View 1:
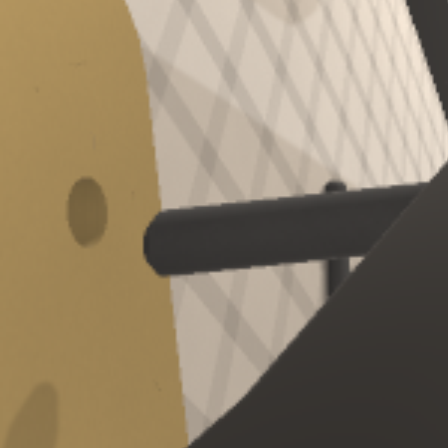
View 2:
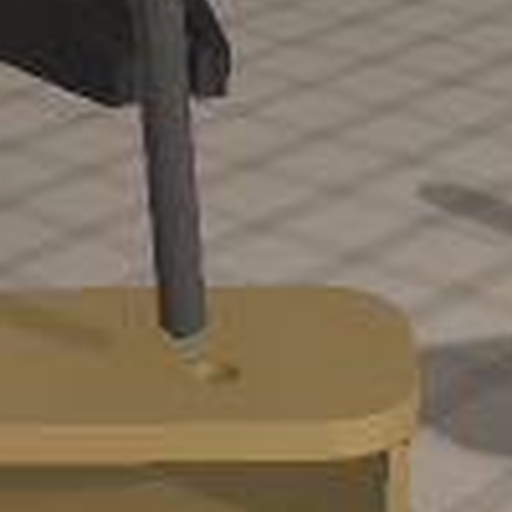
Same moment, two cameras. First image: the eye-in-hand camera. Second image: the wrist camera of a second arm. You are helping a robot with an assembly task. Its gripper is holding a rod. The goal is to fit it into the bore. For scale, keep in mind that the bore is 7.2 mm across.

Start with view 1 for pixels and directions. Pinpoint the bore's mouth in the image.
(88, 212)
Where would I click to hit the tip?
(153, 244)
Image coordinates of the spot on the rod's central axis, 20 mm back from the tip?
(347, 223)
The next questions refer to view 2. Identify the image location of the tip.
(183, 330)
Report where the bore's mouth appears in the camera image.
(214, 373)
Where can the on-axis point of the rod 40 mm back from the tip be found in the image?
(161, 59)
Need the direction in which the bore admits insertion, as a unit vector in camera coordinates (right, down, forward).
[0.03, 0.88, 0.47]
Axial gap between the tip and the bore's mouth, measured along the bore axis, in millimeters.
6.6 mm
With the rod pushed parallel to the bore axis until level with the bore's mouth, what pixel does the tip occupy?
(184, 372)
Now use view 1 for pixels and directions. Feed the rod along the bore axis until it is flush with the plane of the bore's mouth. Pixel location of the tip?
(90, 254)
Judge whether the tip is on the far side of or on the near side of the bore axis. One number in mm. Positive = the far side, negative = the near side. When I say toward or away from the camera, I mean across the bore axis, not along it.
0.0
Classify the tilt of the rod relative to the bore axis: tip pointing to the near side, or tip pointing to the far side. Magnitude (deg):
Near side, 1°
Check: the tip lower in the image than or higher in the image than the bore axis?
Lower
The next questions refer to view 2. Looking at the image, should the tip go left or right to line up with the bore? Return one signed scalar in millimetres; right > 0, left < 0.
4.2
